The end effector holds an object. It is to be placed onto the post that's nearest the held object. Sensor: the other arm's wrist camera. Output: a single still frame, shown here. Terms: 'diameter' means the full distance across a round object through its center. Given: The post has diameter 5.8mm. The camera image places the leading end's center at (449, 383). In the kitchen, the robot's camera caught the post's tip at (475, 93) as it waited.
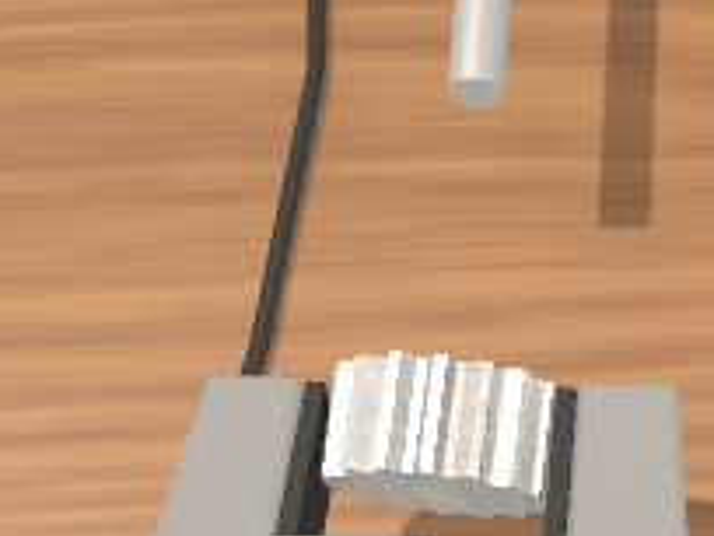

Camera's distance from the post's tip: 19.7 cm
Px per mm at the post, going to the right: 9.9
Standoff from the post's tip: 3.30 cm
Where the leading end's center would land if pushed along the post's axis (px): (475, 79)
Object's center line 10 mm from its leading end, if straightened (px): (441, 486)
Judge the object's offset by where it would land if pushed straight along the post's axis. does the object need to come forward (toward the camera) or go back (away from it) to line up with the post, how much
back, 2.7 mm
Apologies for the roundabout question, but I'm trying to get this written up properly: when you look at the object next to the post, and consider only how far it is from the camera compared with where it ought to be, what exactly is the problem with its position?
It's too close to the camera
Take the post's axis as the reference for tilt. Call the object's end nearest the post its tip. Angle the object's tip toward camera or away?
away
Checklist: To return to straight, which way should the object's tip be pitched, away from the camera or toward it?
The tip should be pitched 9° away from the camera.
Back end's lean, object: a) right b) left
b
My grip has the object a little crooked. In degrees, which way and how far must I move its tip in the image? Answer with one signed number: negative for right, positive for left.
3°
